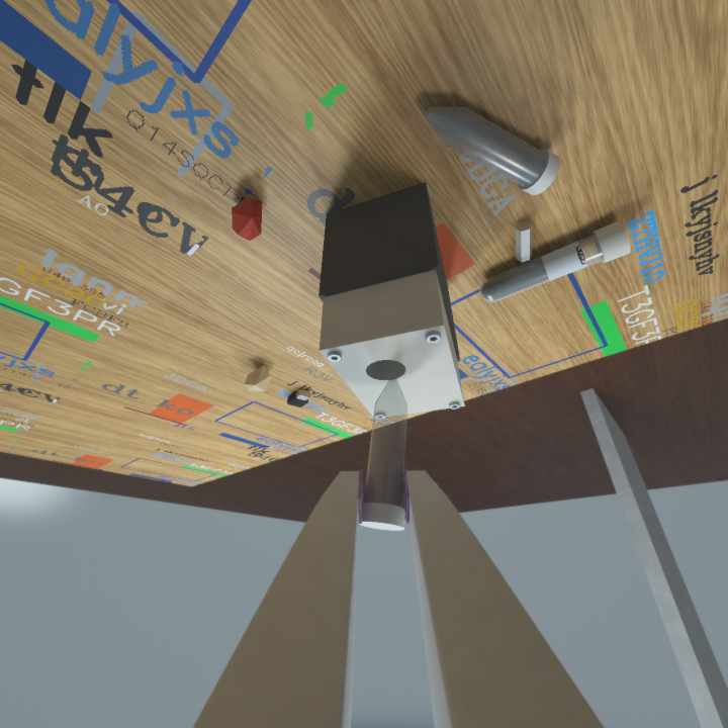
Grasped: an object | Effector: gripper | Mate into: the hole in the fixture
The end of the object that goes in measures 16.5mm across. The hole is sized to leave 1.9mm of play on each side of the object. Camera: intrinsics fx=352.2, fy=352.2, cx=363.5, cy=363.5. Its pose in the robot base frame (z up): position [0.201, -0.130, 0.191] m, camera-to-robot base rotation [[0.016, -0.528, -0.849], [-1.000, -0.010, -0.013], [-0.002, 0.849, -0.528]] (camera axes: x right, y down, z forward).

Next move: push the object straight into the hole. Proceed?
No. Swing the object's tail end 7 deg right, pivoting on its leading end. Move the object 4 mm left and 9 mm to the near side. Then guide it straight in.
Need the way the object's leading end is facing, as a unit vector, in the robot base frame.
[0.01, -0.12, -0.99]
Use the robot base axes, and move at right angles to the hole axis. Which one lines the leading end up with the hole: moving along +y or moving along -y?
+y
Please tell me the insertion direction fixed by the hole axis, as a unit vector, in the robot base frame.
[0.00, 0.00, -1.00]
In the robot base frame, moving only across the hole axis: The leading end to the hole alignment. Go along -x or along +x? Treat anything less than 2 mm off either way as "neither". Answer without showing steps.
+x
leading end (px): (393, 379)
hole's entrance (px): (385, 370)
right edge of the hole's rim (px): (406, 369)
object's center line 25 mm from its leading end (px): (389, 424)
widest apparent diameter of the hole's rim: 40 px
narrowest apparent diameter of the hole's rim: 20 px
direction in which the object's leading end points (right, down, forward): [0.12, -0.85, 0.52]
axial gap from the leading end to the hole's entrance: 0 mm
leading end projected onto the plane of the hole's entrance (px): (393, 379)
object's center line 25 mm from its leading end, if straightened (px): (395, 424)
